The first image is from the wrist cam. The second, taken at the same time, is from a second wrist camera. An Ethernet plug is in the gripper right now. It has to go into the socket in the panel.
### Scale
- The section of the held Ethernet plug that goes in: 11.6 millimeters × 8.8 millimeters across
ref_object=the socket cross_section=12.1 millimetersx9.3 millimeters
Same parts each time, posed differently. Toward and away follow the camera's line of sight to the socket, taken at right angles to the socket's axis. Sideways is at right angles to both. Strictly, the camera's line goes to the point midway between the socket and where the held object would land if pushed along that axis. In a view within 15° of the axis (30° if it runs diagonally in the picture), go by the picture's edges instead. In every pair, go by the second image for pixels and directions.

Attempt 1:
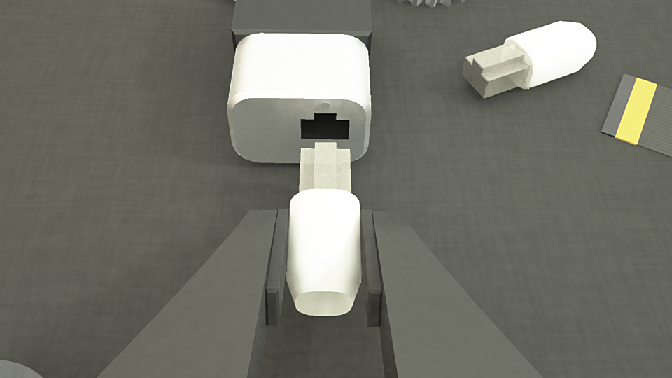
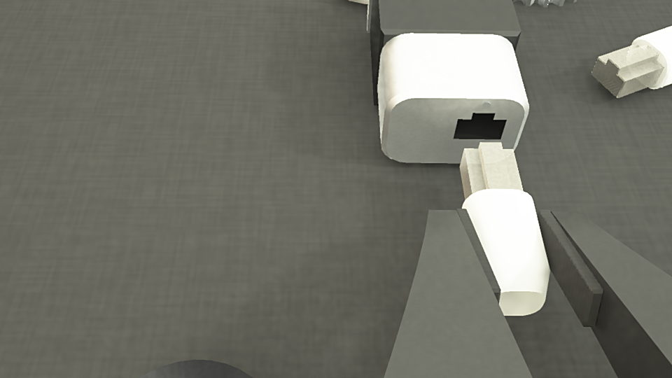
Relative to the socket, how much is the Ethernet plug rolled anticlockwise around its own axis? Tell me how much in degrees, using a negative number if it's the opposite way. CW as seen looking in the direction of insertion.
0
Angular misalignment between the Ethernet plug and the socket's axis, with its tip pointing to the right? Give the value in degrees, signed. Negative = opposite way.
0
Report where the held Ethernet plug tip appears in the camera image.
(485, 157)

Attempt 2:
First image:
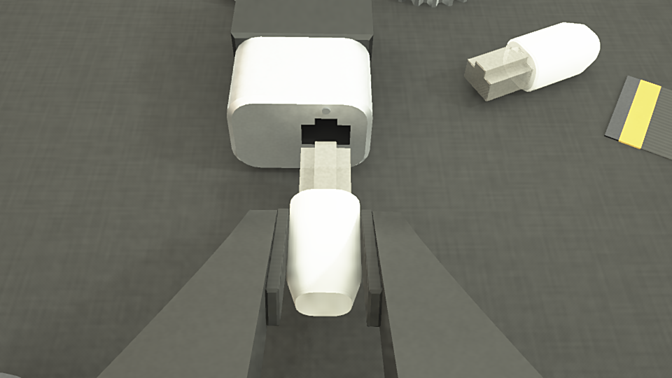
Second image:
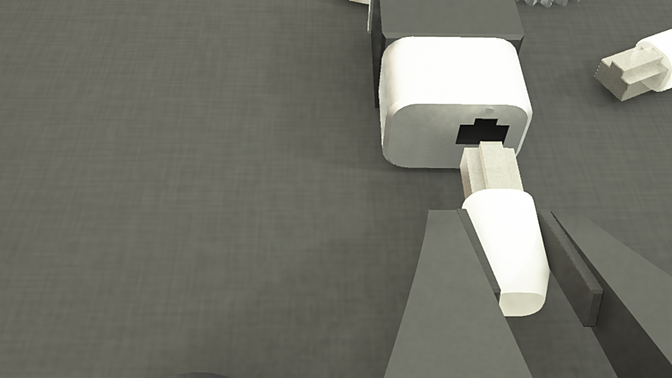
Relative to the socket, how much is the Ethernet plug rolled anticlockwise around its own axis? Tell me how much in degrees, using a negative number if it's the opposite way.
0
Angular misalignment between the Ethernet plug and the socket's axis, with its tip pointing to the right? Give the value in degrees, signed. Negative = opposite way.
0
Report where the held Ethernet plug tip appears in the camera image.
(486, 156)

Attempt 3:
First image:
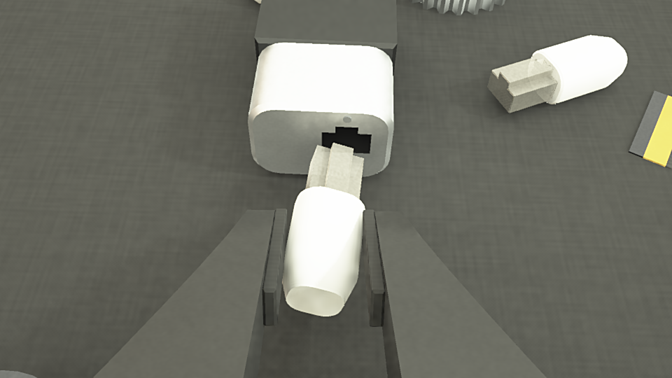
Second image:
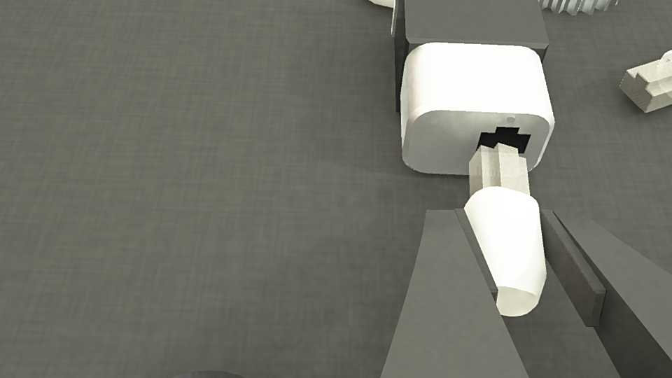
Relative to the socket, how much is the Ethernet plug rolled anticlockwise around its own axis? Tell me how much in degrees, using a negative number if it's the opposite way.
-15
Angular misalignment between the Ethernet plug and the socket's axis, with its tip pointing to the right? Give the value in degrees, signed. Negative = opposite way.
3
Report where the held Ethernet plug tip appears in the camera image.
(497, 159)

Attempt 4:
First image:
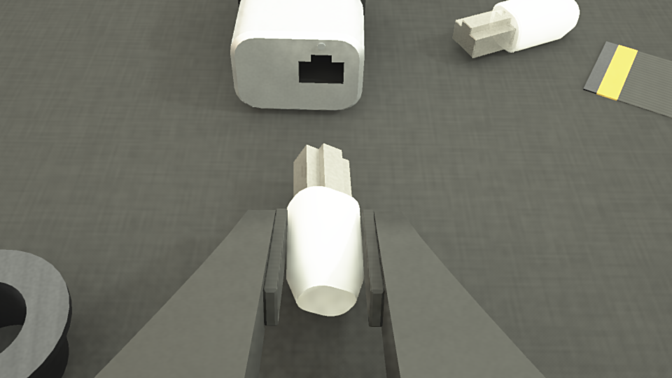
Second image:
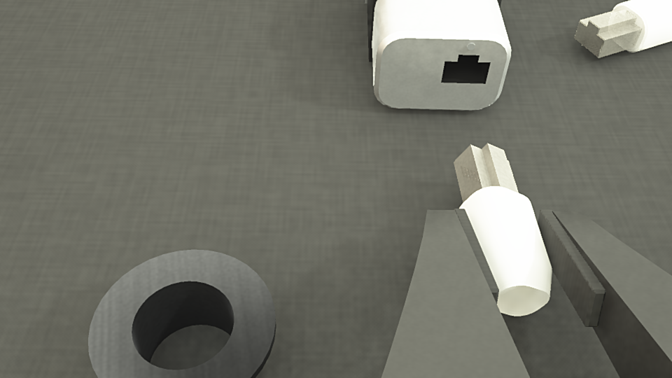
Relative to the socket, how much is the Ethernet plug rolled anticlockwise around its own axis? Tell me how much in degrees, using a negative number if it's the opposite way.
-29
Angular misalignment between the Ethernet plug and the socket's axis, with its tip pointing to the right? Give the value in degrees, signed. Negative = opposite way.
-3
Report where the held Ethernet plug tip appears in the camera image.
(480, 160)

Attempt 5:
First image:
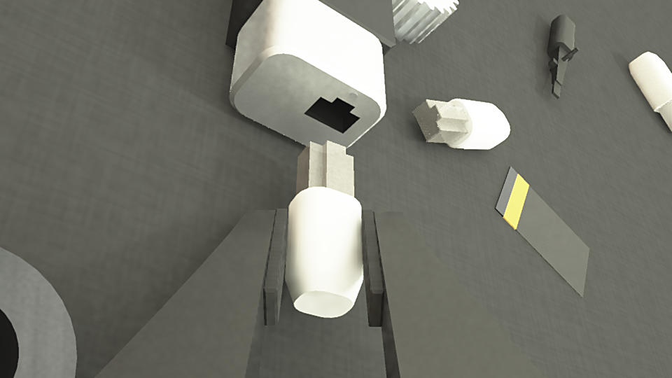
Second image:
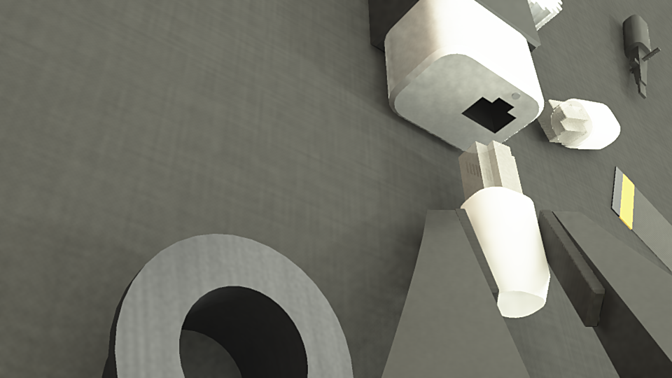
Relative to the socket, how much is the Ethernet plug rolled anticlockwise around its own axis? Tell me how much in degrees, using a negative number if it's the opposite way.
8
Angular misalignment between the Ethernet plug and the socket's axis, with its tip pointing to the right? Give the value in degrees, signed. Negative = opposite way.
0
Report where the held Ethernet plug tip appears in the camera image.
(486, 156)

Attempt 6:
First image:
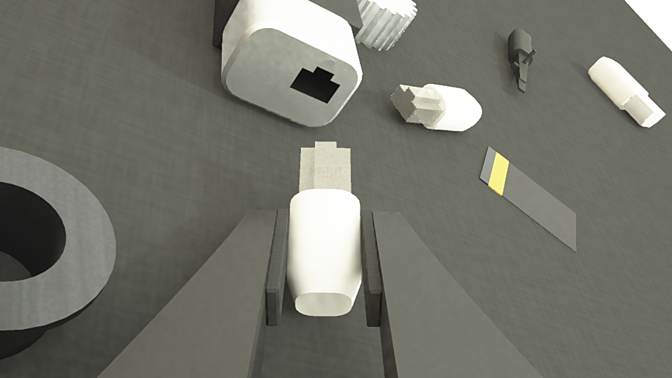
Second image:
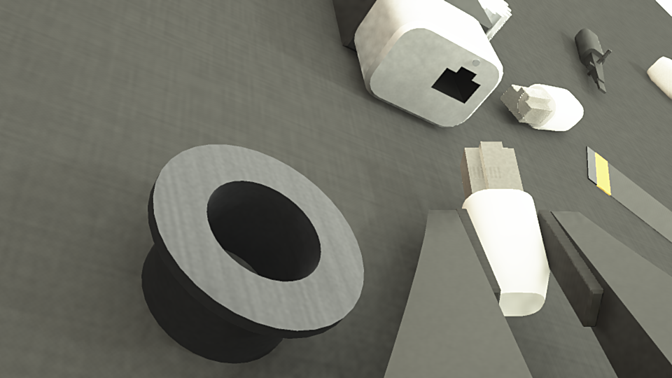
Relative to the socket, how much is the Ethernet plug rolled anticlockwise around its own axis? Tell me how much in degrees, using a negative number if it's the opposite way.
31
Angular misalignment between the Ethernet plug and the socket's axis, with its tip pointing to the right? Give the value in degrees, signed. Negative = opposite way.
9
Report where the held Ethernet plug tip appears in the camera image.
(486, 156)
